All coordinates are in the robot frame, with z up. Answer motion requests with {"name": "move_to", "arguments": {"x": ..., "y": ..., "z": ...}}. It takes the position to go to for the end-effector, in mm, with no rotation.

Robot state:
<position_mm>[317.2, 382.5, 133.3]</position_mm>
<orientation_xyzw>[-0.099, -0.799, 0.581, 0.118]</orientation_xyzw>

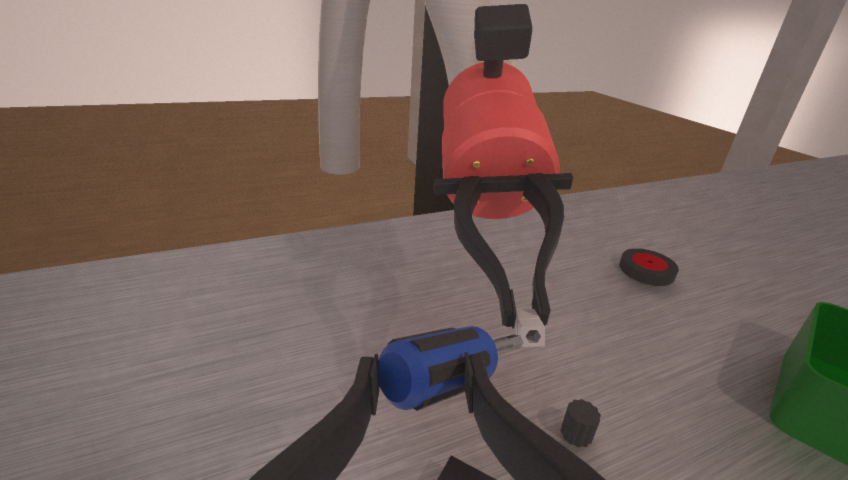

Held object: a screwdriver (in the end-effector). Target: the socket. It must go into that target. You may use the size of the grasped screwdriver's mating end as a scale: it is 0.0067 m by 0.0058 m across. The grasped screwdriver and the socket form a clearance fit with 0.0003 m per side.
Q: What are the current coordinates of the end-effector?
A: [317.2, 382.5, 133.3]
